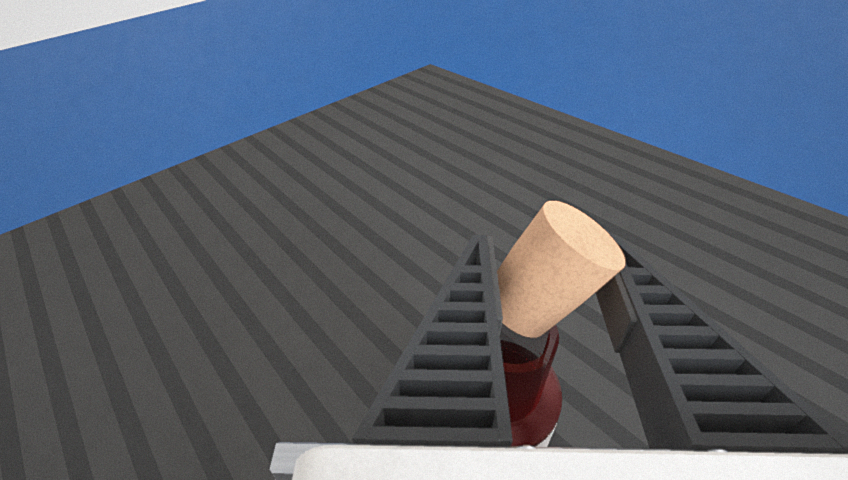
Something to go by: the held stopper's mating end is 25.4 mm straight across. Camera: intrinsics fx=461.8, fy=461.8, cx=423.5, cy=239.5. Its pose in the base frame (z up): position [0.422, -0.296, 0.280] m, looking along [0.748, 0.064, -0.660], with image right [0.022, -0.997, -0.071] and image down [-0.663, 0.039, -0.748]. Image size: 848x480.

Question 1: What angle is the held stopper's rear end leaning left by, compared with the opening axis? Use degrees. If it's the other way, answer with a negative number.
-25
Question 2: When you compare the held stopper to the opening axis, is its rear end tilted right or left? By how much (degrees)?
25° right
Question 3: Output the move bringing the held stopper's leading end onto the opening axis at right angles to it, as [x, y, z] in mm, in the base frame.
[1.0, -0.1, 0.0]
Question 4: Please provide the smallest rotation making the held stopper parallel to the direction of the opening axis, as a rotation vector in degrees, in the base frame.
[-28, -6, -1]
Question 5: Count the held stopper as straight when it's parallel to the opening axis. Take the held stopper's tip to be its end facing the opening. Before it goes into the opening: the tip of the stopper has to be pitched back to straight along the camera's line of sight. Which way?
Away from the lens
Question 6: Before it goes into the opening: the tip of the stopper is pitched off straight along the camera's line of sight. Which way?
Toward the lens
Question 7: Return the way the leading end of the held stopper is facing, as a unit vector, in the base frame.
[-0.07, 0.53, -0.85]
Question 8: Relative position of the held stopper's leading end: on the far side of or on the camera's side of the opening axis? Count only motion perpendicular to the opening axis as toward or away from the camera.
camera's side
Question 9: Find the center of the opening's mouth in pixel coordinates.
(510, 330)
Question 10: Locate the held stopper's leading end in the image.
(516, 307)
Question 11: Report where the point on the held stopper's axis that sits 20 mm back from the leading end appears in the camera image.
(555, 264)
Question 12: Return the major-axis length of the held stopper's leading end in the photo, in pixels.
74
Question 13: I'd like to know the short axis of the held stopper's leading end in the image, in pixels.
38
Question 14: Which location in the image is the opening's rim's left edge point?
(472, 320)
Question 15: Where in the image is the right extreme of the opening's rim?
(549, 339)
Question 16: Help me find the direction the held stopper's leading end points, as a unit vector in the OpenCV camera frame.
[-0.47, 0.70, 0.54]
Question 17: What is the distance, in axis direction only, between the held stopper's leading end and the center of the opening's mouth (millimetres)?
13.1
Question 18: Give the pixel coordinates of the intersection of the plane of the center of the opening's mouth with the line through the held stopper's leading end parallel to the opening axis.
(510, 332)
